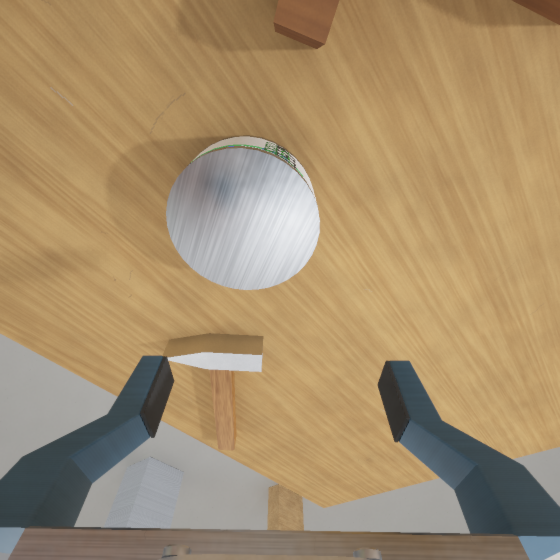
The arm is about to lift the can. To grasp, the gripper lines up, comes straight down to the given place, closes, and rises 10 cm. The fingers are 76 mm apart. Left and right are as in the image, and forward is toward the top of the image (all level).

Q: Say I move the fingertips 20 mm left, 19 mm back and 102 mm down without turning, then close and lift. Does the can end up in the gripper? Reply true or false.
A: false

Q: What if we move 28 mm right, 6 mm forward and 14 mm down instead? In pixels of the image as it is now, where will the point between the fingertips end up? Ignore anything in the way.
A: [348, 331]

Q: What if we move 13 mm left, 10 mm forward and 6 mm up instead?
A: [235, 366]

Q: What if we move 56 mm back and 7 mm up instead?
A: [276, 461]
